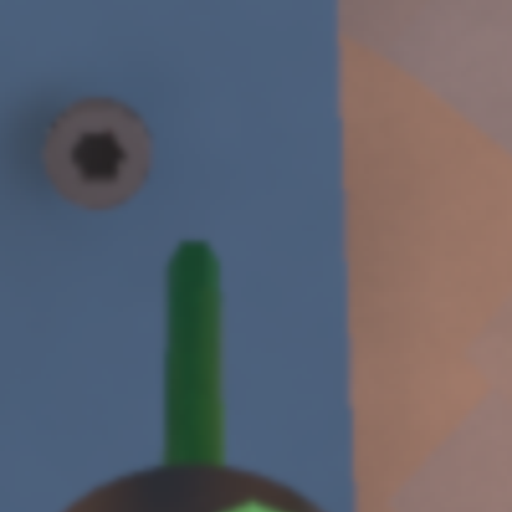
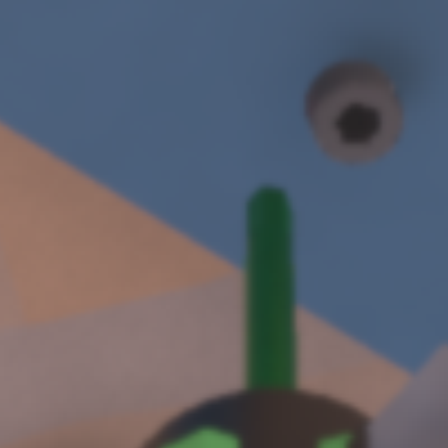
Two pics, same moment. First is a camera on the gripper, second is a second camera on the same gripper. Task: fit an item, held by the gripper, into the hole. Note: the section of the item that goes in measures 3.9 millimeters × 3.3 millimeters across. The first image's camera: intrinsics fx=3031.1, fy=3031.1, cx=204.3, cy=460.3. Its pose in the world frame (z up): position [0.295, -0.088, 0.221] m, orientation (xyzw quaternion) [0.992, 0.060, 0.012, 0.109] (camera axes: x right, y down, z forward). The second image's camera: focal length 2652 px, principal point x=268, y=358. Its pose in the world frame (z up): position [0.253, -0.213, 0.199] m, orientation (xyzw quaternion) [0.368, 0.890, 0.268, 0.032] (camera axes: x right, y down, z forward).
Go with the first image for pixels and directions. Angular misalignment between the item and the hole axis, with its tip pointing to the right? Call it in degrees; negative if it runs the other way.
0

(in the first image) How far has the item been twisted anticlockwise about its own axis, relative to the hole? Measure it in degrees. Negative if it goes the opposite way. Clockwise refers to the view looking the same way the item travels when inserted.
-3

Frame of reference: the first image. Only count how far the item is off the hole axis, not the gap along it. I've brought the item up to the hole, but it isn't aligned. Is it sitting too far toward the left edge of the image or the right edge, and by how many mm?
The right edge, 7.2 mm

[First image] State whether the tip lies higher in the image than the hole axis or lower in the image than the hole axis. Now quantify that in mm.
Lower, 6.3 mm

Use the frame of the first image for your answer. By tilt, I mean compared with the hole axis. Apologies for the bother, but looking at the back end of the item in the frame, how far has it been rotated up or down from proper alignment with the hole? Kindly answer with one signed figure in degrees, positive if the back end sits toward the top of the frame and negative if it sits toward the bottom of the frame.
-11°

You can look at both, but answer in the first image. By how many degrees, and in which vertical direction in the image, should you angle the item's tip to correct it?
11° down
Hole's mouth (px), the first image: x=97, y=157
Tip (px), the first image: x=194, y=262
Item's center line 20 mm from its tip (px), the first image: x=193, y=362
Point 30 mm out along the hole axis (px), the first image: x=86, y=211
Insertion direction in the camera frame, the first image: [-0.01, -0.22, 0.98]
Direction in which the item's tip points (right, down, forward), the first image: [0.00, -0.39, 0.92]
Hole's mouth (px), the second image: x=358, y=124
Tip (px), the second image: x=269, y=204
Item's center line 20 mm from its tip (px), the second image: x=270, y=294
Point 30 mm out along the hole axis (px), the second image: x=424, y=290
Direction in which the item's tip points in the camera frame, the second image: [0.00, -0.39, 0.92]
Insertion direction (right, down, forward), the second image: [-0.14, -0.50, 0.85]
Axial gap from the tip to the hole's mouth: 11.1 mm
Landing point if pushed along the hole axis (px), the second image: x=251, y=146
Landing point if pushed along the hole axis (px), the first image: x=192, y=239
